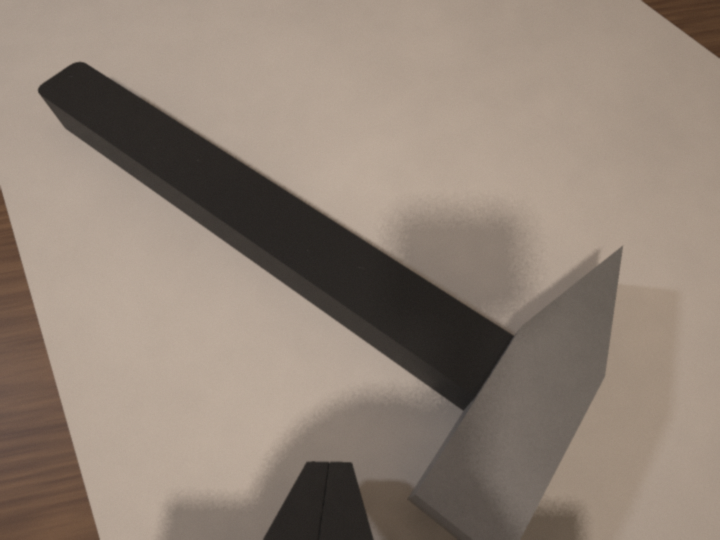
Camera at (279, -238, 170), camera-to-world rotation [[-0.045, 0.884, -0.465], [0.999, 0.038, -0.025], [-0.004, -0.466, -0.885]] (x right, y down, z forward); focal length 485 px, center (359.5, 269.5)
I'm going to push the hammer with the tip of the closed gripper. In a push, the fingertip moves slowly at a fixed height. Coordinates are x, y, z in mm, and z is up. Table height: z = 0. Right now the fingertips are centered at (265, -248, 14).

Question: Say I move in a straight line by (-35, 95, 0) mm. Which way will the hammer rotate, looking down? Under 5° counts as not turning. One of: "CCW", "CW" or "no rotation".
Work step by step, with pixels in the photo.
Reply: The push goes from (329, 469) to (625, 369).
In the photo, it goes mostly right.
The center of mass is at (481, 377).
The push's line passes below the center of mass.
Pushing right, below the center of mass, turns it counterclockwise.
Answer: CCW

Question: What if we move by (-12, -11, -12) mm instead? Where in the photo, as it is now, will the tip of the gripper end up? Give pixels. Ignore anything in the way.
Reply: (300, 432)

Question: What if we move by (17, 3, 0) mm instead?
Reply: (335, 533)

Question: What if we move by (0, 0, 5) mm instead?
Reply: (328, 467)
